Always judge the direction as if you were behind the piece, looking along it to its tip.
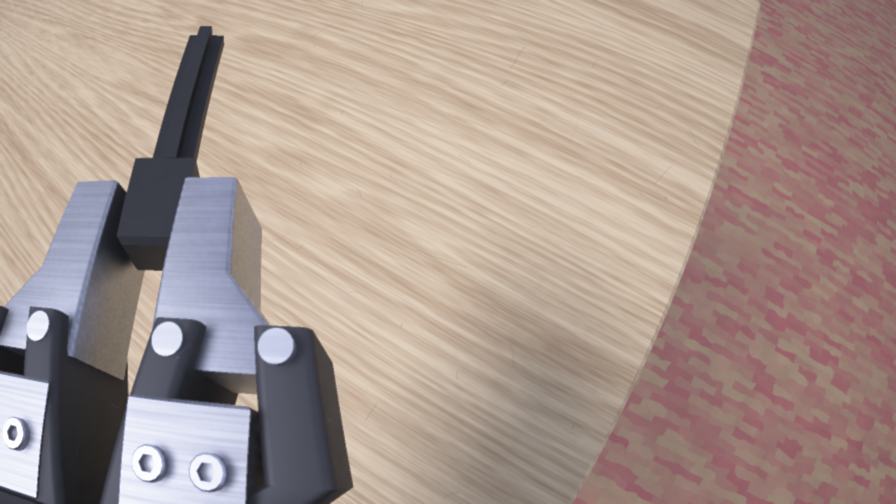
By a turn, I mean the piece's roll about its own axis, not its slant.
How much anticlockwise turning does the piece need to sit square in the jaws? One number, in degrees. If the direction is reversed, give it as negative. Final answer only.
+11.6
